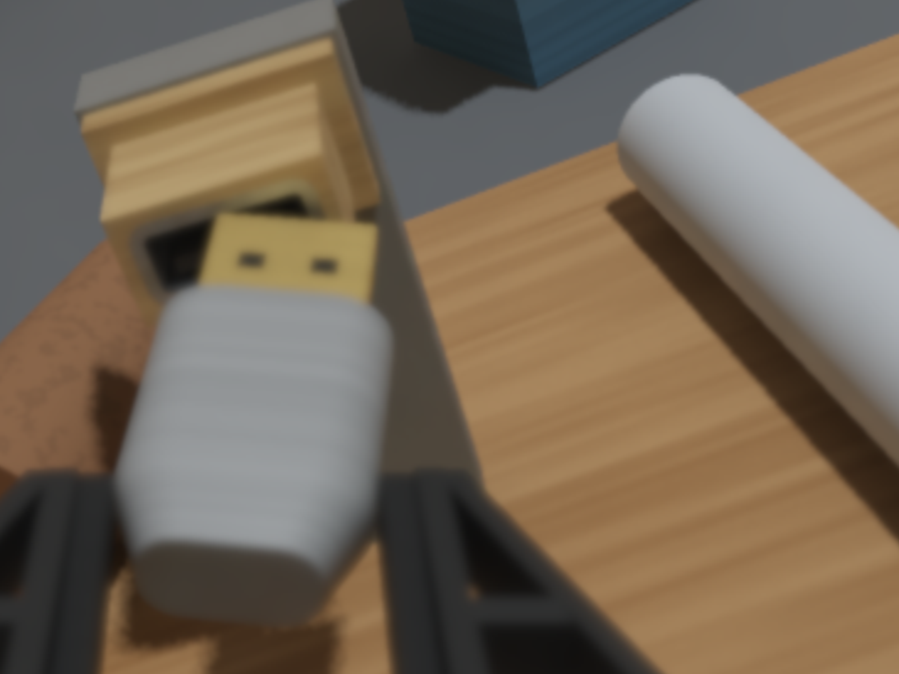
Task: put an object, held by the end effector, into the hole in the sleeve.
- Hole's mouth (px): (231, 243)
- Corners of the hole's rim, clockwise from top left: (140, 238), (300, 190), (321, 249), (164, 295)
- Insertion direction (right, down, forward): [0.00, -0.58, 0.82]
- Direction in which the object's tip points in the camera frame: [0.14, -0.67, 0.73]
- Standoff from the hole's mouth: 1.2 mm
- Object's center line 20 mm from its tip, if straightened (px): (303, 389)
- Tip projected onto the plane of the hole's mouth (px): (296, 234)

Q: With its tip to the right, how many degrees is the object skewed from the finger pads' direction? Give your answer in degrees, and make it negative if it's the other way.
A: 8

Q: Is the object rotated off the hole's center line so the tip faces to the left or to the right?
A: Right

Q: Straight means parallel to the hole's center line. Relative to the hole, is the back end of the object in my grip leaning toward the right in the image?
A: No

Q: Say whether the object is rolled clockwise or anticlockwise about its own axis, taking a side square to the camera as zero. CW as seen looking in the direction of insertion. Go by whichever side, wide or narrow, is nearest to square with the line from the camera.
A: Anticlockwise

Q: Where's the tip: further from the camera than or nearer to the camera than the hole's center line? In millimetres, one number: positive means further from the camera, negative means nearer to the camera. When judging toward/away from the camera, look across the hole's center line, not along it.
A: -0.7

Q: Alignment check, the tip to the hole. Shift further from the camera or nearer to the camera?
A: Further

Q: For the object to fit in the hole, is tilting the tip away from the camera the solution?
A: Yes

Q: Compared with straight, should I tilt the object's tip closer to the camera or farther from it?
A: Farther from the camera.

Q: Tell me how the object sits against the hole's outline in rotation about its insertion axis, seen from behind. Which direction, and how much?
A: Clockwise, 19 degrees

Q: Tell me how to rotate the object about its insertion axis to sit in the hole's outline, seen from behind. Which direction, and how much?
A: Counterclockwise, 19 degrees
